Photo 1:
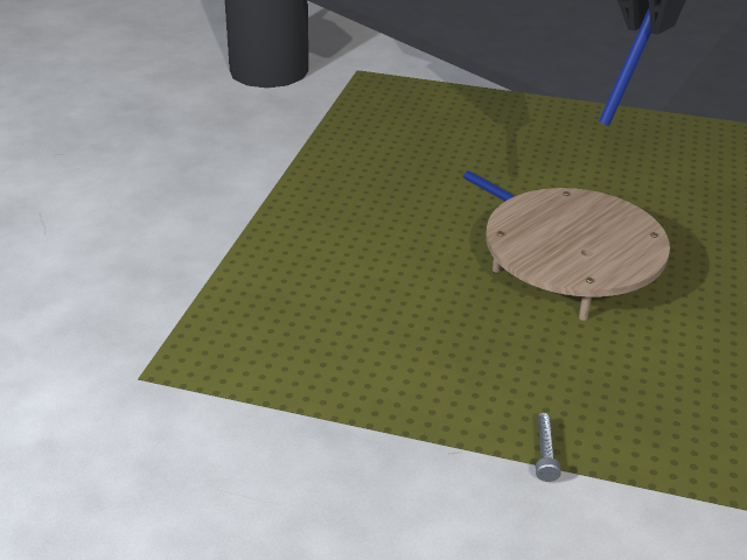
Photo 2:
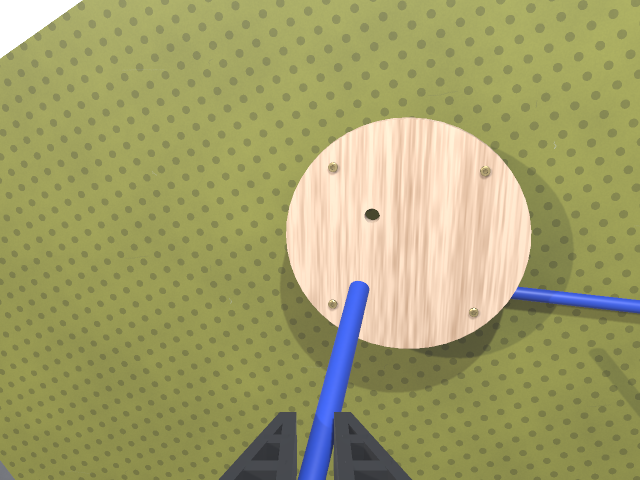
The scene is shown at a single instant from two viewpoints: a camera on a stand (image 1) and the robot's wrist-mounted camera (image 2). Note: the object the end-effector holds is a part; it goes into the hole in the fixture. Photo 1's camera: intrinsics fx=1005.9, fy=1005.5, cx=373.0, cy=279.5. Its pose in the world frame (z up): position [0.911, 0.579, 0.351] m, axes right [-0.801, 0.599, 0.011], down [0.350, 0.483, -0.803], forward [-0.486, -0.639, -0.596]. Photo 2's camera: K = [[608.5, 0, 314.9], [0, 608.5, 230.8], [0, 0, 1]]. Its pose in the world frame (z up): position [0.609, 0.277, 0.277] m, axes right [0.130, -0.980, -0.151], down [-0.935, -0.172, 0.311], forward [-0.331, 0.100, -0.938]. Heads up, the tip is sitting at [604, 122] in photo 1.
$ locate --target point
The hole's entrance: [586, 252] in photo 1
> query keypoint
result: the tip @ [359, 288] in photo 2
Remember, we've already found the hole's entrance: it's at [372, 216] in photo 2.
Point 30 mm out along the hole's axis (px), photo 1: [594, 207]
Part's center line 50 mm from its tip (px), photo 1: [645, 30]
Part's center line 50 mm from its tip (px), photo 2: [323, 430]
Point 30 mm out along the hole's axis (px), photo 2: [367, 238]
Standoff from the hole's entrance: 82 mm
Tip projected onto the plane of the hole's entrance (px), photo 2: [375, 211]
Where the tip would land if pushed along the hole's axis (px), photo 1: [582, 253]

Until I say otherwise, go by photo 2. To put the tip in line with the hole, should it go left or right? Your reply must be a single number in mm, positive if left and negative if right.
1

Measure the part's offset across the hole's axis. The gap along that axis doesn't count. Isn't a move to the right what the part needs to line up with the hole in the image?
No

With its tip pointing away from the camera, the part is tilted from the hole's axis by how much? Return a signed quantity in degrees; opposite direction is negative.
-21

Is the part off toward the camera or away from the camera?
toward the camera

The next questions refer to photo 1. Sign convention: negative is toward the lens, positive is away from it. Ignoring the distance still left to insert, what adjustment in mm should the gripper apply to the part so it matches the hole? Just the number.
1

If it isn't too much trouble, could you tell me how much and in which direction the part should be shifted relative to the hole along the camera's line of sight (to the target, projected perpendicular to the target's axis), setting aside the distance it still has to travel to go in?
1 mm away from the camera

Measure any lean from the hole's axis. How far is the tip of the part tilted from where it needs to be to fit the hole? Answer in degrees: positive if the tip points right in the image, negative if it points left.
-14°

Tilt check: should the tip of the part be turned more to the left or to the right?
right
